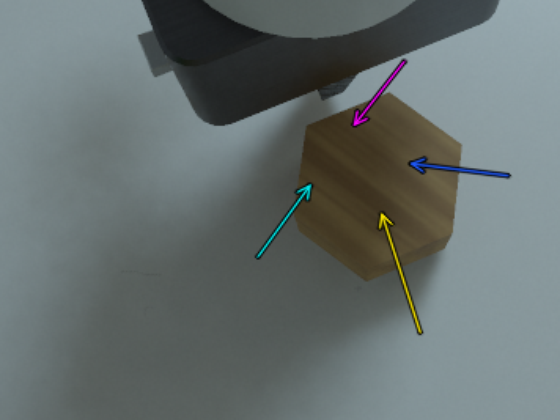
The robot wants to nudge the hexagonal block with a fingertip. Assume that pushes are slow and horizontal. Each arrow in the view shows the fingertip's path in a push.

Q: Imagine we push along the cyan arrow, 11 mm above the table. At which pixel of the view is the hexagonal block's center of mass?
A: (377, 189)

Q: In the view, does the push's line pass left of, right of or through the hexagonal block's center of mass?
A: Left of it

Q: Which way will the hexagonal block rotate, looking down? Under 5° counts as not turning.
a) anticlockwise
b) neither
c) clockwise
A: c
